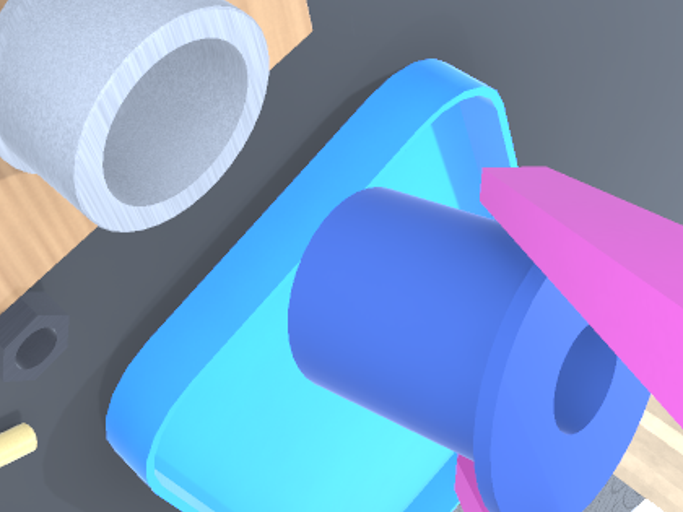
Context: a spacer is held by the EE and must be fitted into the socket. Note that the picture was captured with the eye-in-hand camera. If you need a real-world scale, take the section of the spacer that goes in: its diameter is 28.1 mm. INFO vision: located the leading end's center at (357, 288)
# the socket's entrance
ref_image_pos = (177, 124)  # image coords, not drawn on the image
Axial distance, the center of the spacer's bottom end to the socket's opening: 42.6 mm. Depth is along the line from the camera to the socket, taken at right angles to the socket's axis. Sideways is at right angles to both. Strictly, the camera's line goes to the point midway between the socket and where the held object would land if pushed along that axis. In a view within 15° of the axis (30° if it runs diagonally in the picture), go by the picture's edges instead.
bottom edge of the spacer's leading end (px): (312, 382)
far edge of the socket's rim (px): (218, 155)
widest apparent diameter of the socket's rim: 193 px
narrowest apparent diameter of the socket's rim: 109 px
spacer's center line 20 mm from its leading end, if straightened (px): (482, 382)

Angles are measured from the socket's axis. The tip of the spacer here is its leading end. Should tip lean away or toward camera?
toward

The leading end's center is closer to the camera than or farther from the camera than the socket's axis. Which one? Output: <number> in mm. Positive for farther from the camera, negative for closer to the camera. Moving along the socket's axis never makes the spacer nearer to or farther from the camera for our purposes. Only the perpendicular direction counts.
-5
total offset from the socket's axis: 6 mm
